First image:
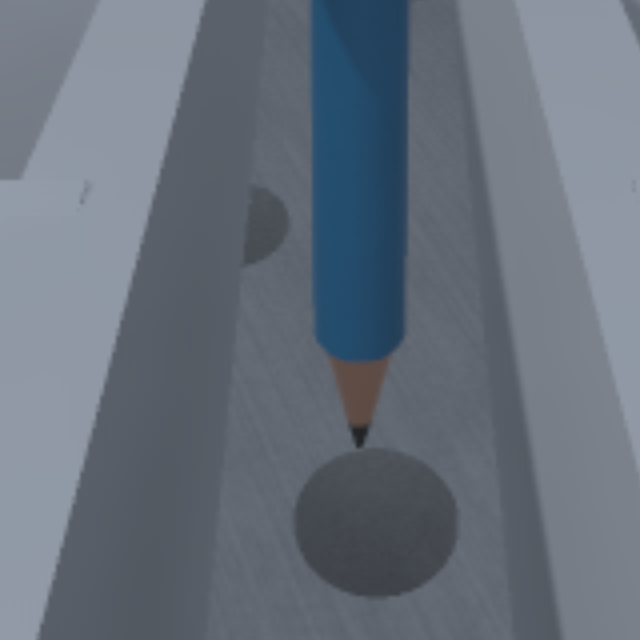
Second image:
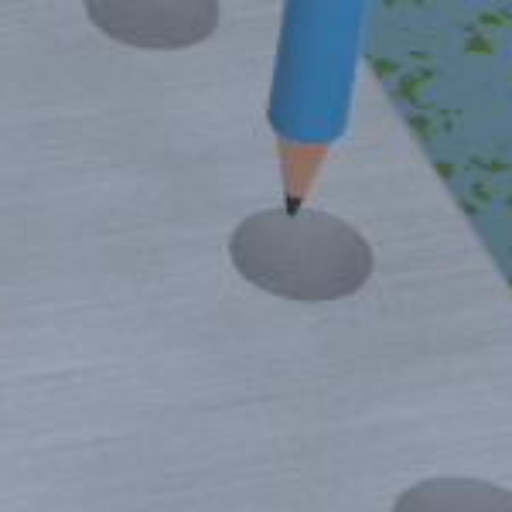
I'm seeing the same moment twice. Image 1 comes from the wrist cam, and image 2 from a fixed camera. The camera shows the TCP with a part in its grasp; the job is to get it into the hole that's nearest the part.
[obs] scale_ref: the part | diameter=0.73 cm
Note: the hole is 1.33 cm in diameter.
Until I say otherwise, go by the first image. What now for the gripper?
It's lined up and straight, so push it straight in.
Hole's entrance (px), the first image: (376, 518)
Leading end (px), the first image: (359, 443)
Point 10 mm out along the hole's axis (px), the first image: (376, 417)
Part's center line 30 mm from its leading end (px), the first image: (359, 120)
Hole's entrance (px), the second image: (301, 253)
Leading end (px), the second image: (291, 213)
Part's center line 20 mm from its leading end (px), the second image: (318, 45)
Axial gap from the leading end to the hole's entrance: 5.8 mm
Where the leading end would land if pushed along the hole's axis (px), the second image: (283, 261)
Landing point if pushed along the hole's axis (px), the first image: (359, 501)
